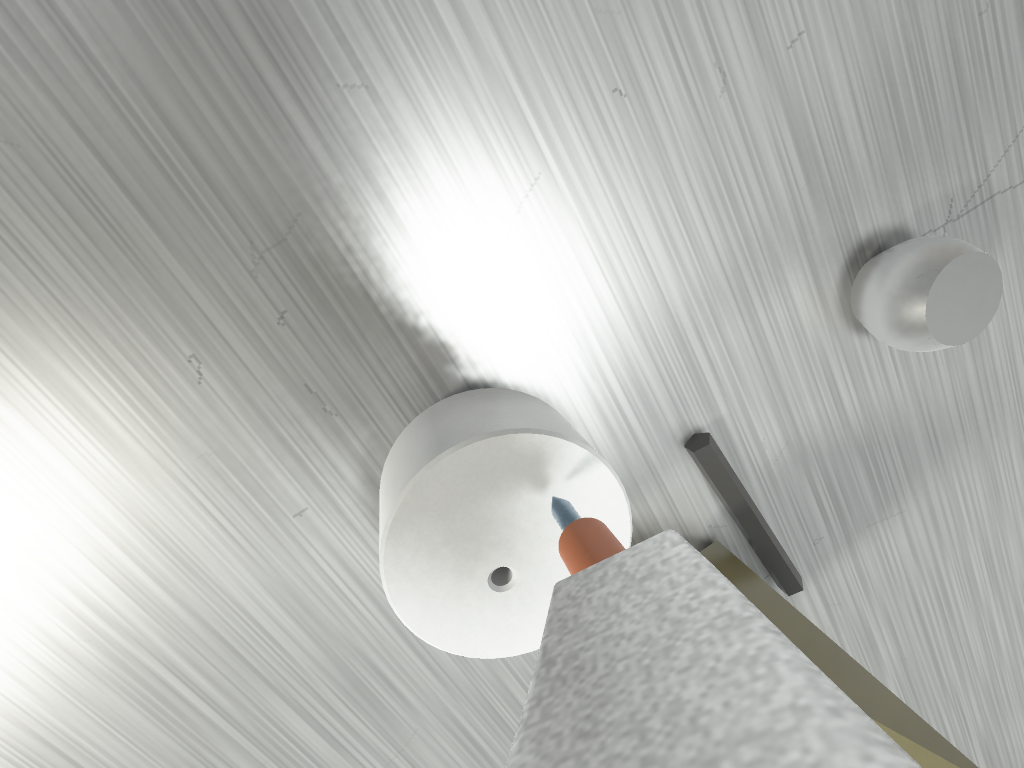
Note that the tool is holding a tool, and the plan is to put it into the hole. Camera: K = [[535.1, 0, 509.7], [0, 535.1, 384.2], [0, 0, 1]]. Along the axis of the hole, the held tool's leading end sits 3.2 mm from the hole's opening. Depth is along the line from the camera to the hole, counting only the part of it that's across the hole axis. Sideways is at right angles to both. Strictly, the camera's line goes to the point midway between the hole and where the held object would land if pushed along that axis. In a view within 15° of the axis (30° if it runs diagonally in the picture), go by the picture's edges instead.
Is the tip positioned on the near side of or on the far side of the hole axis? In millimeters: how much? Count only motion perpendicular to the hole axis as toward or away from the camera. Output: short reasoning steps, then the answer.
Tip at (553, 497), hole at (502, 578)
Gap along the axis ≈ 3.2 mm
Pushed straight in, it lands at (548, 490)
Its miss has a component of 58.2 px to the near side
Scale that way ≈ 4.01 px/mm
Offset = 58.2 / 4.01 = 14.5 mm
So: near side, 14.5 mm

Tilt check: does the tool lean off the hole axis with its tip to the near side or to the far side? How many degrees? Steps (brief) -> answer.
Tip at (553, 497)
20 mm back along its center line: (583, 541)
If it were straight, that would be at (589, 552)
The difference has a component of 11.9 px to the near side
At about 4.93 px/mm, that's 11.9 / 4.93 = 2.4 mm
Its tail end leans asin(2.4 / 20) = 7° that way, so its tip points to the far side
So: far side, 7°

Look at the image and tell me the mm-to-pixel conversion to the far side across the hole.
3.9

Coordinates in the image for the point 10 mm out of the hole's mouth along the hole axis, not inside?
(513, 609)

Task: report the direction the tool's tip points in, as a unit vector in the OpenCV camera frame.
[-0.17, -0.16, 0.97]
